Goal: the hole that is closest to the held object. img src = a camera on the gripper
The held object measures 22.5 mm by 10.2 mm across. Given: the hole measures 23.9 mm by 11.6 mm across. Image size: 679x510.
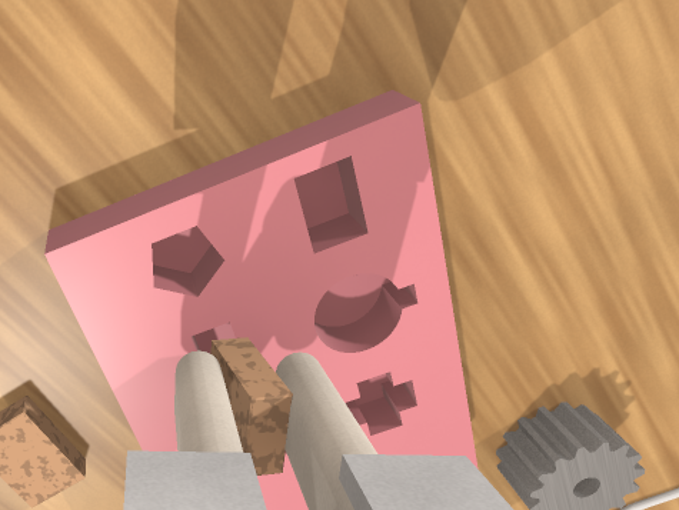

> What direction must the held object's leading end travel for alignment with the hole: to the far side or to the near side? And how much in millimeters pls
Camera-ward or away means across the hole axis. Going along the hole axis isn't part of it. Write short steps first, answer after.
Leading end at [226, 374], hole at [223, 363]
Gap along the axis ≈ 7.4 mm
Pushed straight in, it lands at [222, 361]
Its miss has a component of 1.8 px to the near side
Scale that way ≈ 2.94 px/mm
Offset = 1.8 / 2.94 = 0.6 mm
Answer: 0.6 mm to the far side
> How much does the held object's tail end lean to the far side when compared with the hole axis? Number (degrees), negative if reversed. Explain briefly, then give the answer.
If it were straight, the held object would be seen about 33° from end-on
It's seen about 33° from end-on
Its tail end leans 33 - 33 = 0°
Answer: 0
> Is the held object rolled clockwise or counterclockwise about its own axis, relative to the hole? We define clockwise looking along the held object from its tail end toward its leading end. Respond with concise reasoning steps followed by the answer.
Across its leading end, its midline runs from [210, 376] to [242, 373]
Matched to the hole, that would run from [211, 381] to [241, 367]
So it's rolled about 22° clockwise
Answer: Clockwise
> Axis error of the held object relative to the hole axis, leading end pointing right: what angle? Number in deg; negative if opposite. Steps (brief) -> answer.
Leading end at [226, 374]
30 mm back along its center line: [263, 431]
If it were straight, that would be at [246, 438]
The difference has a component of 18.9 px right
At about 4.16 px/mm, that's 18.9 / 4.16 = 4.5 mm
Its tail end leans asin(4.5 / 30) = 9° that way, so its leading end points left
Answer: -9
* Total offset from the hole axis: 0.6 mm
